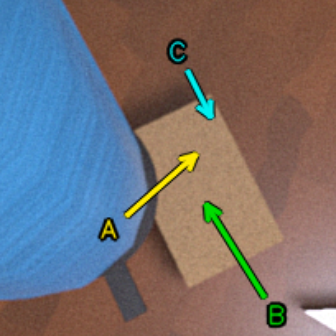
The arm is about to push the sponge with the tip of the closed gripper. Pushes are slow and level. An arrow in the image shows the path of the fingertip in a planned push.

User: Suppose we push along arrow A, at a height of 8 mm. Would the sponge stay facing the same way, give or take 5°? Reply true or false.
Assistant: false
